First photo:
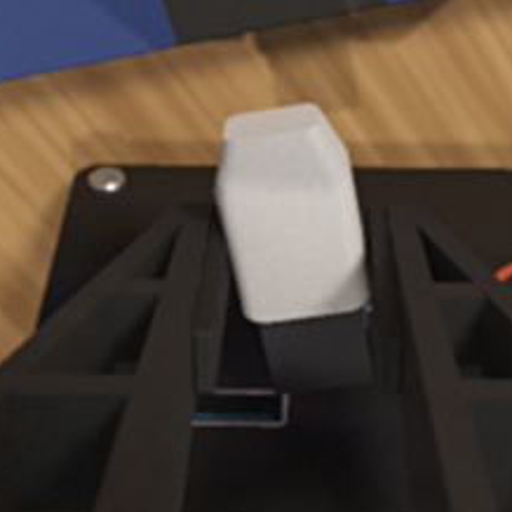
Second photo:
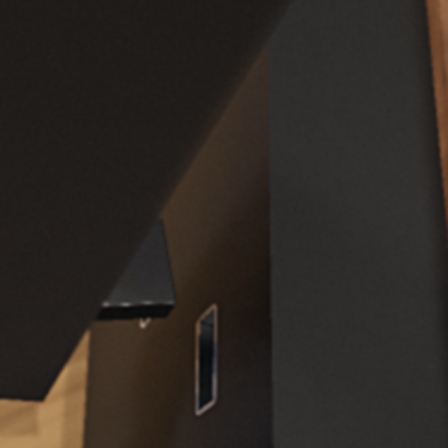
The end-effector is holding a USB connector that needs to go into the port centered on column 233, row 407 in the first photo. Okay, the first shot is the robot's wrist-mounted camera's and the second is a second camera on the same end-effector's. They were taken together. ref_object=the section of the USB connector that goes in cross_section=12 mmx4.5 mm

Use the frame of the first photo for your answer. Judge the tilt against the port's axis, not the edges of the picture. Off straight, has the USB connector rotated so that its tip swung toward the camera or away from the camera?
Toward the camera

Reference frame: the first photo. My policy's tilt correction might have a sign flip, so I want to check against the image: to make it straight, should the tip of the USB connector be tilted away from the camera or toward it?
The tip should be tilted away from the camera.

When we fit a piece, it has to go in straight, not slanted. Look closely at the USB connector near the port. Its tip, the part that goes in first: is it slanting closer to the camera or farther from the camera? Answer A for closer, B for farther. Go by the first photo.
A

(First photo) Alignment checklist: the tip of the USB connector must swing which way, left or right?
left

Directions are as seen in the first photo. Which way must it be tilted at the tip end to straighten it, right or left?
left

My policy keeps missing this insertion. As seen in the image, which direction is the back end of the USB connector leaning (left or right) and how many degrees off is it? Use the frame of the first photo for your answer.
Left, 11 degrees

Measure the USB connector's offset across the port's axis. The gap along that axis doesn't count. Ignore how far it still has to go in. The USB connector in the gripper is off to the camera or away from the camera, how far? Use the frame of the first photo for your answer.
To the camera, 1 mm.

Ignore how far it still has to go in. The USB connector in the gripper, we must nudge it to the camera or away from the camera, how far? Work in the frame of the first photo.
Away from the camera, 1 mm.

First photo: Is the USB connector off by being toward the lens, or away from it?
Toward the lens, 1 mm.

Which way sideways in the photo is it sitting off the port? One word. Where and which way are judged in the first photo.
right

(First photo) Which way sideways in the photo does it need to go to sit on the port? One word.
left

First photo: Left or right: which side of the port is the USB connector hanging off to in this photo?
right
